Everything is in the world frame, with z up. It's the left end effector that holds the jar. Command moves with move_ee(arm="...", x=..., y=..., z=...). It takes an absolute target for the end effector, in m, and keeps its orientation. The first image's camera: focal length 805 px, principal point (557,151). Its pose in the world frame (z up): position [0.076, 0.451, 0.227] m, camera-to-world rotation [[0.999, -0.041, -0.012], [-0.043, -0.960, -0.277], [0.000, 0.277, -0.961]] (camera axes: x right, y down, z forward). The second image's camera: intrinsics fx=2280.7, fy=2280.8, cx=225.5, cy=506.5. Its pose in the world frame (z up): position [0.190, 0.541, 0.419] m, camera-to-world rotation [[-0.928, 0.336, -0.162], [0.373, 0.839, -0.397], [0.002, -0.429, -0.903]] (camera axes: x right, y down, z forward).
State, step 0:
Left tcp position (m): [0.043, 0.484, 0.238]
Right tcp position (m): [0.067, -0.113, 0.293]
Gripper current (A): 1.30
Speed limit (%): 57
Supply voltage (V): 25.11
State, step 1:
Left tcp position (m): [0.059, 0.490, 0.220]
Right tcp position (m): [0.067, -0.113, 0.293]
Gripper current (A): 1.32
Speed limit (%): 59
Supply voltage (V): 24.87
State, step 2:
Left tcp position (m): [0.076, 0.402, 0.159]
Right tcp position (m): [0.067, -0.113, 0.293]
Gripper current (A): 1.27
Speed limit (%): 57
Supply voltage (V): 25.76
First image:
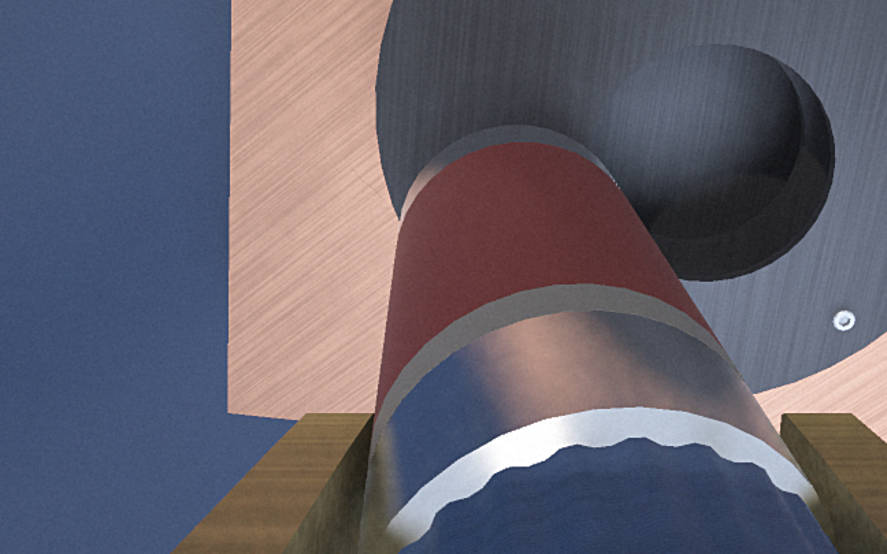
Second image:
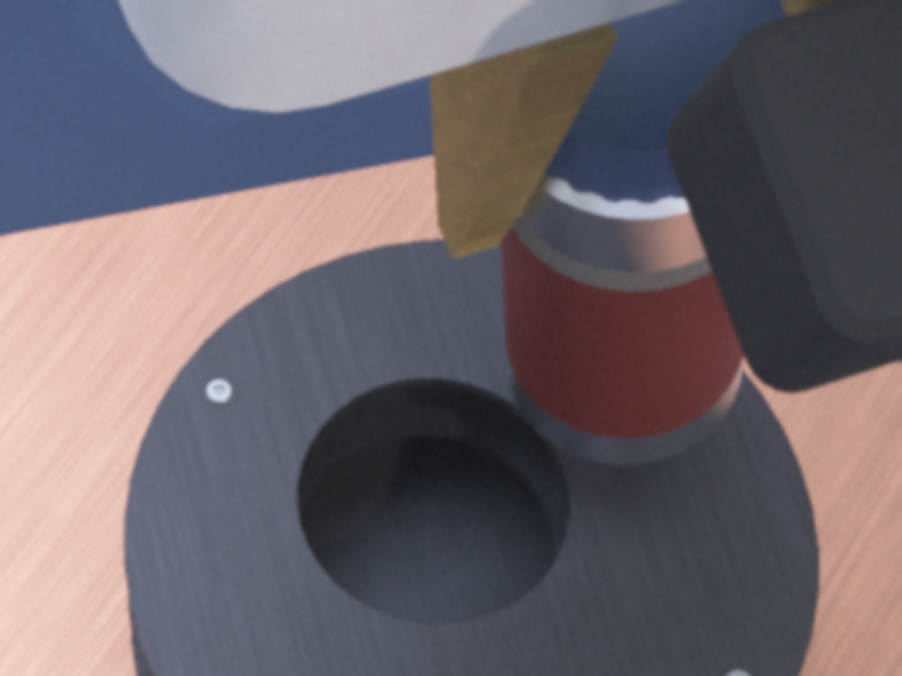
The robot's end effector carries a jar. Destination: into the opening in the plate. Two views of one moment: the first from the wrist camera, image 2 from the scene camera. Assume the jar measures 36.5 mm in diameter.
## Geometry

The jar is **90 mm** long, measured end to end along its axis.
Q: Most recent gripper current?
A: 1.27 A

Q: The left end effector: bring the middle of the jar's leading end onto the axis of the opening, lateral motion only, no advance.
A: move_ee(arm="left", x=0.110, y=0.408, z=0.159)
